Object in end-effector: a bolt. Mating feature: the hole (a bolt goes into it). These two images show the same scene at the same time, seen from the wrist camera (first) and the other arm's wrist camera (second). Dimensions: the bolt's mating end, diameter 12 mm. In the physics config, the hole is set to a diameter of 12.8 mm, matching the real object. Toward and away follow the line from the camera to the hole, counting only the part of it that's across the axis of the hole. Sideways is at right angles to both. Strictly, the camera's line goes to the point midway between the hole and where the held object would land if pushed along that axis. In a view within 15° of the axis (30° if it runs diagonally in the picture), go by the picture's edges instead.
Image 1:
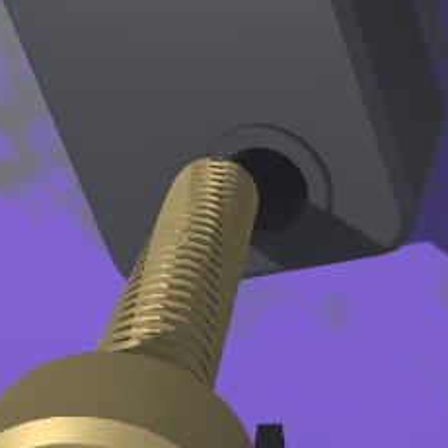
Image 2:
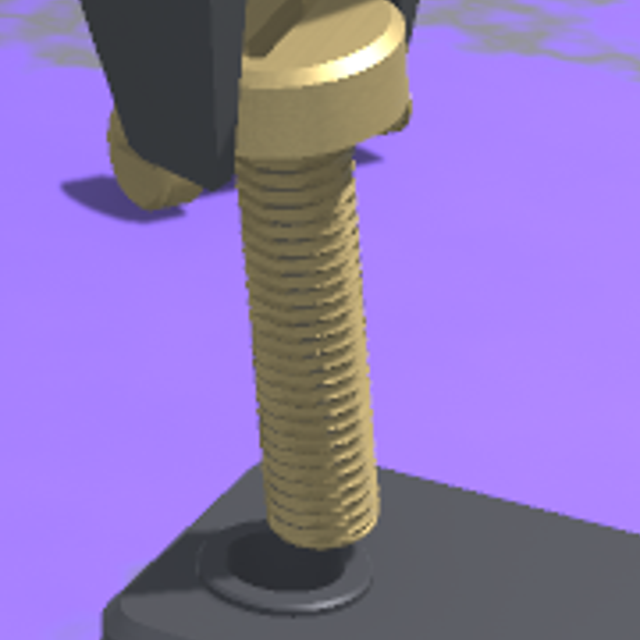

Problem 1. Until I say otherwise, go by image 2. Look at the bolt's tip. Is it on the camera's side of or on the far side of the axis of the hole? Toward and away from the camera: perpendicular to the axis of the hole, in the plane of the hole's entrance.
Far side
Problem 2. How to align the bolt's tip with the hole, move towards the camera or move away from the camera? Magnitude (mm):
Towards, 4 mm
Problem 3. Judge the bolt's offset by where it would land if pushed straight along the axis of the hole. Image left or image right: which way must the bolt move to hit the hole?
Image left
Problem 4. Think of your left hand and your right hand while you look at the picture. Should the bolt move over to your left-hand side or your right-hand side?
It should move over to the left-hand side.
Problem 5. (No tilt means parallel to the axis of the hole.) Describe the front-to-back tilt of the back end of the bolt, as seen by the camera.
Leaning toward the camera
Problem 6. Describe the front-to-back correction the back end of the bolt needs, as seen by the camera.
Leaning away from the camera
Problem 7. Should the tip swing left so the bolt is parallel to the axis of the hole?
Yes
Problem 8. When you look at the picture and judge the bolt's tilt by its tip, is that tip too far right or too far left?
The tip is too far right.
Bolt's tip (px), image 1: [216, 195]
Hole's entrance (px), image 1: [263, 190]
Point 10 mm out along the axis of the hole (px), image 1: [240, 226]
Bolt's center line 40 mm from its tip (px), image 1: [146, 391]
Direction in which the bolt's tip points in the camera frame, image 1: [0.04, -0.30, 0.95]
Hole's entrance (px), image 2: [284, 560]
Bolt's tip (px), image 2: [323, 517]
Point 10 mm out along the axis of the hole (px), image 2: [288, 475]
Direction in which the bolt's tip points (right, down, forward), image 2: [0.14, 0.88, 0.45]
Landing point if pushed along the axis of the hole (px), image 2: [321, 544]
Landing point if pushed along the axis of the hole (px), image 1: [223, 185]
